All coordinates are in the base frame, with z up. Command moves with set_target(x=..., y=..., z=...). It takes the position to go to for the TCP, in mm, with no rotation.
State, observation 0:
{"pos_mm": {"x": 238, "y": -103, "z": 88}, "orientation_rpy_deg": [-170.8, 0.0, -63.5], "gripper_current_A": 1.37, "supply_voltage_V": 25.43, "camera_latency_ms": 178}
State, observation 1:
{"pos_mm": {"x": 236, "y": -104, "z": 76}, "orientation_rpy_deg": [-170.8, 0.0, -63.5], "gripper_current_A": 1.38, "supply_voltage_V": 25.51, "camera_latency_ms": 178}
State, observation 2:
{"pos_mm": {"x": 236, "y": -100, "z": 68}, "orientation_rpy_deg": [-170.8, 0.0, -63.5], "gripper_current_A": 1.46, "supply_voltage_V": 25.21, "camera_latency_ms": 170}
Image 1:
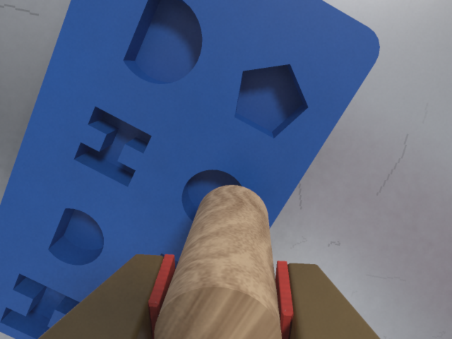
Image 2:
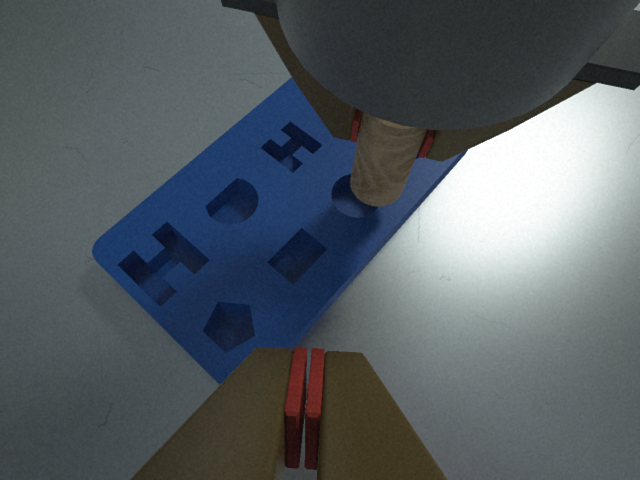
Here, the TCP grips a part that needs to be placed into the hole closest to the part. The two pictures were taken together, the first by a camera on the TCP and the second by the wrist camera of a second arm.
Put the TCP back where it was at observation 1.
set_target(x=236, y=-104, z=76)
